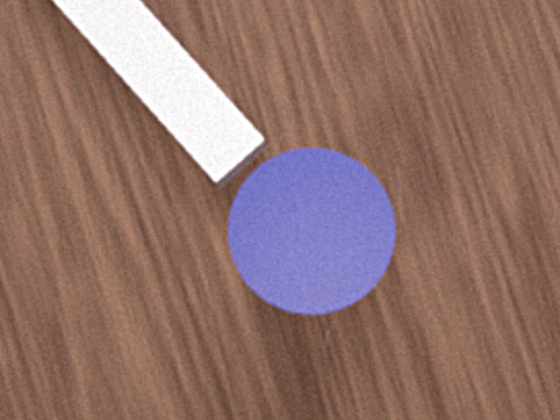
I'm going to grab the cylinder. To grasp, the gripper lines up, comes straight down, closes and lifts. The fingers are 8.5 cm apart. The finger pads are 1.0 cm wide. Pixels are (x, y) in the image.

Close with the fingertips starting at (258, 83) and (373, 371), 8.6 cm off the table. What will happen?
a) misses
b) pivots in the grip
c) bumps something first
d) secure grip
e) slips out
d
